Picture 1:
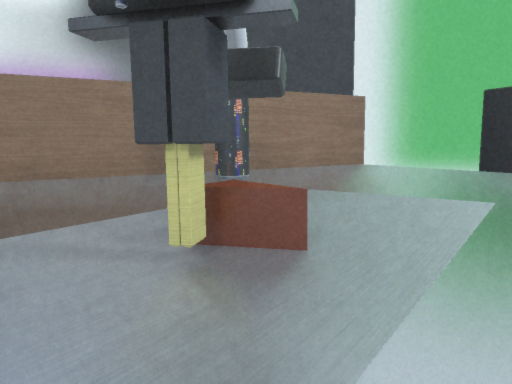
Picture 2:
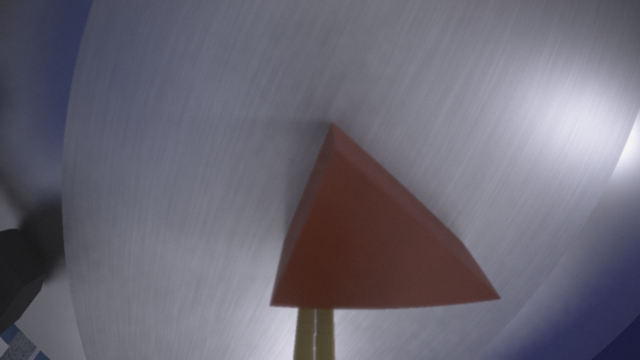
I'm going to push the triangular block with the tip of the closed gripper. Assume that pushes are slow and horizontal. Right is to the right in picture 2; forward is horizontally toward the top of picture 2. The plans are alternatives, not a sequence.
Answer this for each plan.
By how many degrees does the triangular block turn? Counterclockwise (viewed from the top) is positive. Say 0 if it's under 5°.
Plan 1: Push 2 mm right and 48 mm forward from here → -55
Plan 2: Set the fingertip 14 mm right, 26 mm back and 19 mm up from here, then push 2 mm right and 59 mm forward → 0
